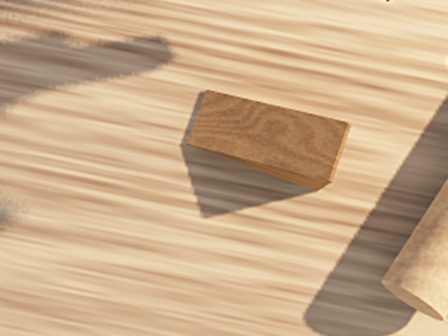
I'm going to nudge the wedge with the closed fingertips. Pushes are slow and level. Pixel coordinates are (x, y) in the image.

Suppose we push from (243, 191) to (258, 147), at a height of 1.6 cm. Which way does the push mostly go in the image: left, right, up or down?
up

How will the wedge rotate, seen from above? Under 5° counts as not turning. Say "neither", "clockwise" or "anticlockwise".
clockwise
